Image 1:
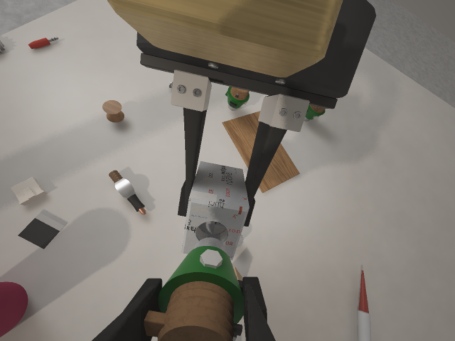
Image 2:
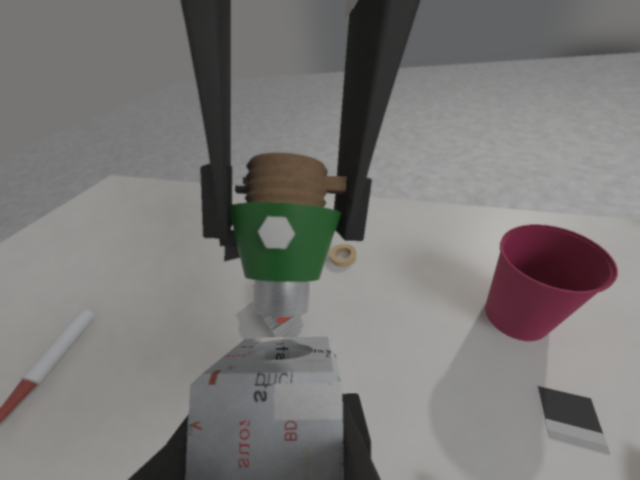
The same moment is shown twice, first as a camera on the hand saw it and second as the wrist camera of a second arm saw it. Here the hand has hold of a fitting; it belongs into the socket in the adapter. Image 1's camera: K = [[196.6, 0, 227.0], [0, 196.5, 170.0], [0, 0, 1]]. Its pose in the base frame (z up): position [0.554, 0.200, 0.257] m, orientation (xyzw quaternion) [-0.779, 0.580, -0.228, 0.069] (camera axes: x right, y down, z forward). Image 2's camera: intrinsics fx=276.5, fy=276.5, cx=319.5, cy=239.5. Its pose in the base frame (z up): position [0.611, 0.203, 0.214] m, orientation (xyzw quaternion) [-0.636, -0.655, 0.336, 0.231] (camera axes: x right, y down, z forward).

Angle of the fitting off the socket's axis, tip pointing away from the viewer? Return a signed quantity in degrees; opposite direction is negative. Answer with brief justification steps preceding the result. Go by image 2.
Tip at (281, 310)
30 mm back along its center line: (285, 219)
If it were straight, that would be at (281, 221)
The difference has a component of 2.0 px toward the viewer
At about 0.62 px/mm, that's 2.0 / 0.62 = 3.2 mm
Its tail end leans asin(3.2 / 30) = 6° that way, so its tip points away from the viewer
Answer: 6

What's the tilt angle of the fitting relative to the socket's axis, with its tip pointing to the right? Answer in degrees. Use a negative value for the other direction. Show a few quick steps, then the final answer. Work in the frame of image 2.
Tip at (281, 310)
30 mm back along its center line: (285, 219)
If it were straight, that would be at (281, 221)
The difference has a component of 3.7 px to the right
At about 2.99 px/mm, that's 3.7 / 2.99 = 1.2 mm
Its tail end leans asin(1.2 / 30) = 2° that way, so its tip points to the left
Answer: -2
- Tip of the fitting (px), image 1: (210, 249)
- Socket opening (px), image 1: (212, 234)
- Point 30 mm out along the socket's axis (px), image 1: (207, 278)
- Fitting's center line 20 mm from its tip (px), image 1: (205, 279)
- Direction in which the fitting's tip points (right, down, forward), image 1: [0.03, -0.33, 0.94]
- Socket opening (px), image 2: (280, 350)
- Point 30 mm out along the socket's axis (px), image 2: (281, 257)
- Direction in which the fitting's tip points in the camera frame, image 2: [-0.04, 1.00, -0.04]
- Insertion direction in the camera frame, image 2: [0.01, 0.99, -0.14]
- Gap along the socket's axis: 12.6 mm
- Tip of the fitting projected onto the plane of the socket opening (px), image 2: (281, 350)
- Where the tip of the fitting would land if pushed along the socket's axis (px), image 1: (212, 233)
